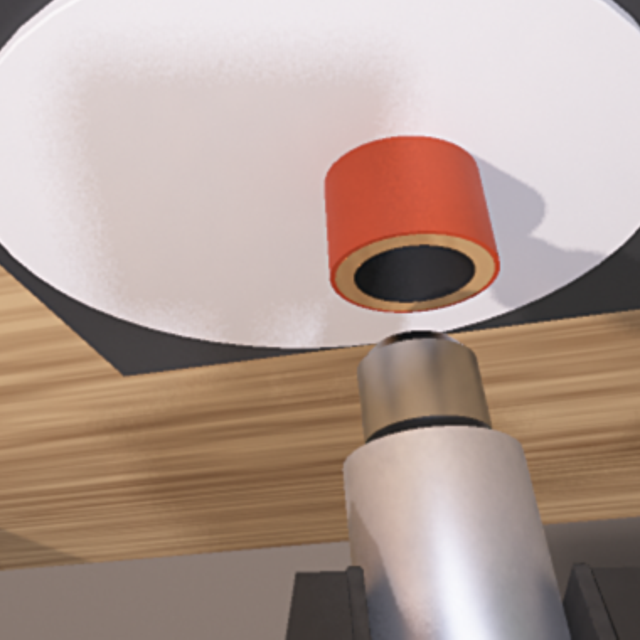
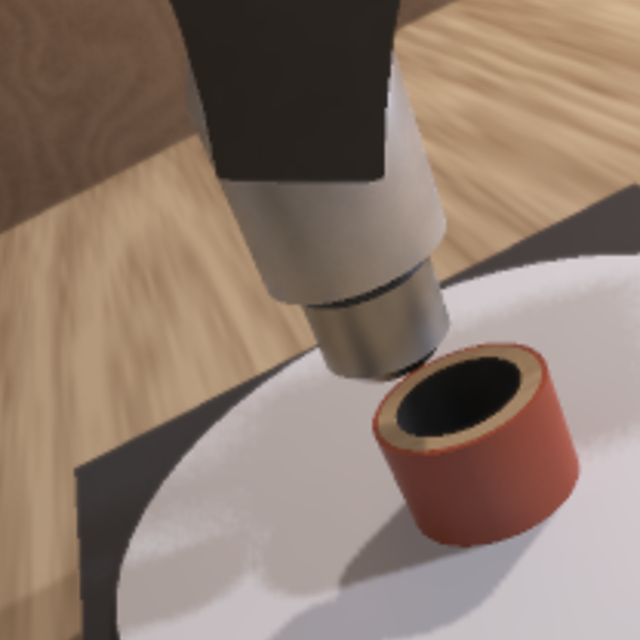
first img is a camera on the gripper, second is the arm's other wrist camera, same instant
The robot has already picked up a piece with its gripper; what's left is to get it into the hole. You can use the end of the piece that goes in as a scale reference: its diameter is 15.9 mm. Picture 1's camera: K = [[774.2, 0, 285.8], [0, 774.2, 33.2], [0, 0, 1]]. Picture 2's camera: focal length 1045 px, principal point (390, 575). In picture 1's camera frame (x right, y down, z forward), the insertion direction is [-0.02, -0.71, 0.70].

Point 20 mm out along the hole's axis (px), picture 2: (400, 252)
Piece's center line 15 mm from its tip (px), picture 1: (434, 471)
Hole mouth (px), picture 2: (457, 396)

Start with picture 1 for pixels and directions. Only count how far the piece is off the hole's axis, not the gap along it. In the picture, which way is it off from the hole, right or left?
left

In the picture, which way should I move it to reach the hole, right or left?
right
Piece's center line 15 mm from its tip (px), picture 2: (351, 244)

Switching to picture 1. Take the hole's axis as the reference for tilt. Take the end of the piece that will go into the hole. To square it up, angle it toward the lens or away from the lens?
Toward the lens

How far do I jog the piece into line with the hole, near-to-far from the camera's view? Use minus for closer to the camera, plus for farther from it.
-5.4 mm

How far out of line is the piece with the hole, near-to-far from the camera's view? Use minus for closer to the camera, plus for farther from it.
+5.4 mm
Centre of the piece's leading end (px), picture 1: (413, 349)
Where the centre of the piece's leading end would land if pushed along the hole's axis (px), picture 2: (416, 408)
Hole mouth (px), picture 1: (414, 275)
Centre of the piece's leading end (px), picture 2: (393, 356)
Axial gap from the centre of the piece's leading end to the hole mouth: 7.9 mm
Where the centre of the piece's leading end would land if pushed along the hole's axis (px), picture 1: (406, 294)

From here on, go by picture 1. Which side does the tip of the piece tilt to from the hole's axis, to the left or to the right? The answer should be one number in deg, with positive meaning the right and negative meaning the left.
-2

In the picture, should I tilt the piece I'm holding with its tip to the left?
No

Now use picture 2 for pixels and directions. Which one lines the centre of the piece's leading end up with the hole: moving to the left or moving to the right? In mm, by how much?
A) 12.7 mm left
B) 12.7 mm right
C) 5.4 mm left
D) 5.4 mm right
D

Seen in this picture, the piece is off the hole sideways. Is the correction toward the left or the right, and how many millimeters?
Toward the right, 5.4 mm
